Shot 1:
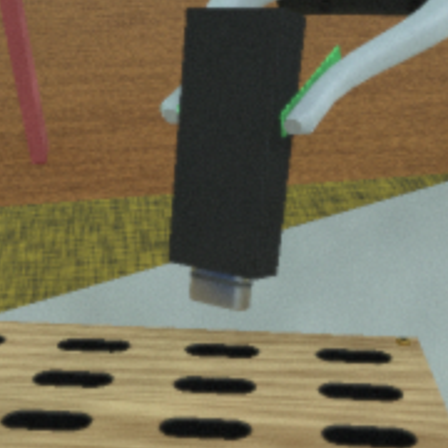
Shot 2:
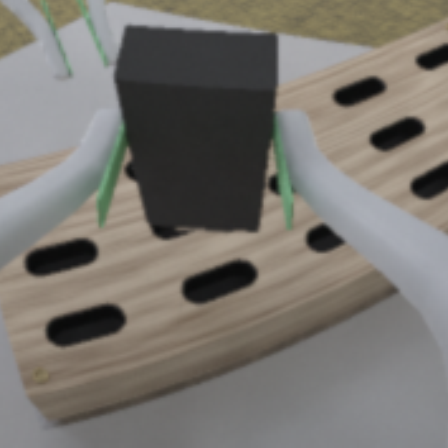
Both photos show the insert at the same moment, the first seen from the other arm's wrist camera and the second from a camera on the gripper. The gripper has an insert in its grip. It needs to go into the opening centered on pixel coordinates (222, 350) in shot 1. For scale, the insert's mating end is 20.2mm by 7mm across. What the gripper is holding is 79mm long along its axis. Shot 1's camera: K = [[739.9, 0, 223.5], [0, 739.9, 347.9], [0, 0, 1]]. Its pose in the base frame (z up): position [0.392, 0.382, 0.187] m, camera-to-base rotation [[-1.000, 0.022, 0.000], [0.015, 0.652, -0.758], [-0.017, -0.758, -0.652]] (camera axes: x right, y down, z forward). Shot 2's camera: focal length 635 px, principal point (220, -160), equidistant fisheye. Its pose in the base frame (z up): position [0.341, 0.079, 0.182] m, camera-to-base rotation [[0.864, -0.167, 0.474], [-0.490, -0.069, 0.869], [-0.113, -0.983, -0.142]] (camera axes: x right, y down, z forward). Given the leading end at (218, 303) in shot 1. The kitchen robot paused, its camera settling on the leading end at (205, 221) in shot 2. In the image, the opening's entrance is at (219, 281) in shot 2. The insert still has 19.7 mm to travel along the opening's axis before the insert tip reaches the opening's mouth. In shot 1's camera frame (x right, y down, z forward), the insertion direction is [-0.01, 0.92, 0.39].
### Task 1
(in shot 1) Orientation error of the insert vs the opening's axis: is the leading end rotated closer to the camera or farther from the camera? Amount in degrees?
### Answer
Closer, 7°
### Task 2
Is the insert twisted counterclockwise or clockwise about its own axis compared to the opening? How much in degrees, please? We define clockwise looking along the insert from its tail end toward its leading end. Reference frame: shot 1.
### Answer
Clockwise, 29°
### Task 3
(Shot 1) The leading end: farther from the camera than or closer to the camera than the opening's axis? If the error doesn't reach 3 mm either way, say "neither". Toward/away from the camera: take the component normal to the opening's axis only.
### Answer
Closer
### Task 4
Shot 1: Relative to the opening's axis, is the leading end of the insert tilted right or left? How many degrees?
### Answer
Left, 5°
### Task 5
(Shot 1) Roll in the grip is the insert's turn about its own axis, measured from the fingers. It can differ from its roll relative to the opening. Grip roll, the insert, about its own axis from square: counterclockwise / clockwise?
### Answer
Clockwise
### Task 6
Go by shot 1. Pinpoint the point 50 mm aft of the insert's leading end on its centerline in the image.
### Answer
(235, 126)
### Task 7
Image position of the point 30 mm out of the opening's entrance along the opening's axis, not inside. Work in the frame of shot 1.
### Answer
(223, 259)
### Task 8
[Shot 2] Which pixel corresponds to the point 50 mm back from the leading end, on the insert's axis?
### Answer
(201, 135)
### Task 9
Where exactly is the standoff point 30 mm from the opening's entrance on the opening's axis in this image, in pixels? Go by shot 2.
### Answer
(221, 233)
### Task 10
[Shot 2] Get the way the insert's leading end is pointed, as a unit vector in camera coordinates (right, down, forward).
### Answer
[0.00, 0.84, 0.54]
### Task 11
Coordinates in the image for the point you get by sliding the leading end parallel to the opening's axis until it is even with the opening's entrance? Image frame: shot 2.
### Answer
(205, 253)
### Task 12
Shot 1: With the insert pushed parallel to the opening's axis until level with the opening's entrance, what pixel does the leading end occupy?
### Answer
(218, 364)
